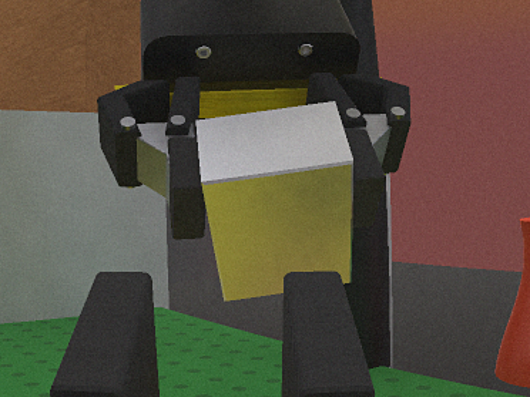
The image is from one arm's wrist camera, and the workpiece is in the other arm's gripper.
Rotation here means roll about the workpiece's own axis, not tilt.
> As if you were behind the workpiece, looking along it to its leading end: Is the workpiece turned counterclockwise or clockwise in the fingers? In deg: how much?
9° clockwise
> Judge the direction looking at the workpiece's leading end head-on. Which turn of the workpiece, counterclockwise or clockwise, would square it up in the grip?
clockwise
